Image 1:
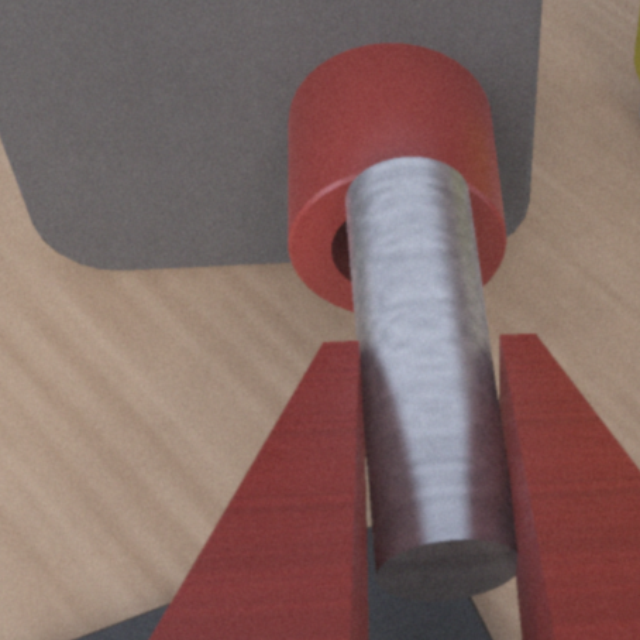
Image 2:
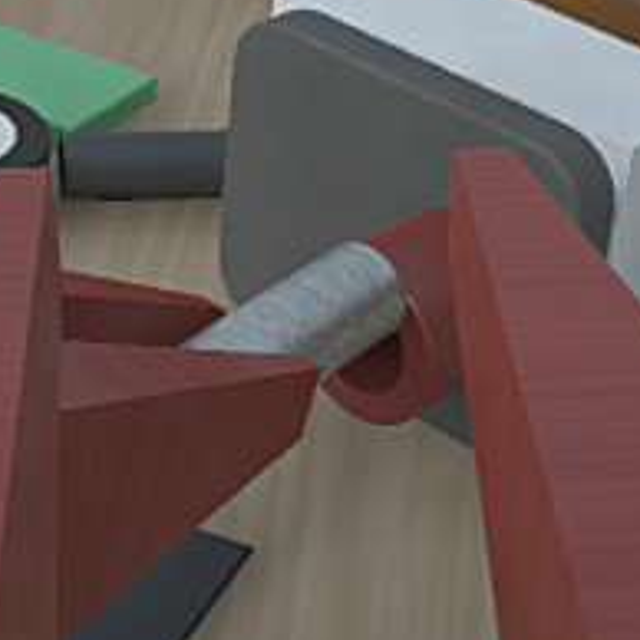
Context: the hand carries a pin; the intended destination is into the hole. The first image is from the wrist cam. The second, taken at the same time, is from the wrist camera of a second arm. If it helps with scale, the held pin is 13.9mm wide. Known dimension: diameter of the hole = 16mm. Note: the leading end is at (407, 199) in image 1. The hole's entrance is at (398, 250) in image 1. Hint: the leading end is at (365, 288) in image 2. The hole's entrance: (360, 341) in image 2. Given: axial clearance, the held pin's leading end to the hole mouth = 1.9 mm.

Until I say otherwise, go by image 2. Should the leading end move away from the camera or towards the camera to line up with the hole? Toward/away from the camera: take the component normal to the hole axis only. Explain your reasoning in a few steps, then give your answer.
Image 2: leading end at (365, 288), hole at (360, 341)
Image 1: leading end at (407, 199), hole at (398, 250)
Let g be the gap along the axis, d the offset away from image 2's camera, and s the offset downward in image 2
s ≈ -6.3 mm
In image 2 it looks -4.1 mm out along the axis: 0.75 g + 0.67 d + 0.01 s = -4.1
In image 1 it looks 1.4 mm across the axis (right is positive): -0.71 d + 0.71 s = 1.4
Solving: g = 2.0 mm, d = -8.3 mm
Answer: Away

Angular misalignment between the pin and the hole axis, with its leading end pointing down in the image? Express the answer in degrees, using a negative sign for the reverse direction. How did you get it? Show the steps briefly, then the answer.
Leading end at (365, 288)
10 mm back along its center line: (318, 319)
If it were straight, that would be at (316, 313)
The difference has a component of 6.2 px down in the image
At about 7.47 px/mm, that's 6.2 / 7.47 = 0.8 mm
Its rear end leans asin(0.8 / 10) = 5° that way, so its leading end points up in the image
Answer: -5

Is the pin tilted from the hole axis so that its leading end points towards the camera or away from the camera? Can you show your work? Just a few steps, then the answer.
Leading end at (365, 288)
10 mm back along its center line: (318, 319)
If it were straight, that would be at (316, 313)
The difference has a component of 1.8 px away from the camera
At about 4.91 px/mm, that's 1.8 / 4.91 = 0.4 mm
Its rear end leans asin(0.4 / 10) = 2° that way, so its leading end points towards the camera
Answer: Towards

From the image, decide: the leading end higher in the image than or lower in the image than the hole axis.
Higher
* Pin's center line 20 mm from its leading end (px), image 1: (424, 347)
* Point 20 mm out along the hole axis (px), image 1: (407, 384)
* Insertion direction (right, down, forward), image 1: [-0.10, -0.81, 0.57]
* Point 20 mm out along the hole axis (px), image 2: (262, 394)
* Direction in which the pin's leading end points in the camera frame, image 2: [0.63, -0.41, 0.65]
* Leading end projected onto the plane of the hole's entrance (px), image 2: (374, 283)
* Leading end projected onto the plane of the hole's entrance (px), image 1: (406, 187)
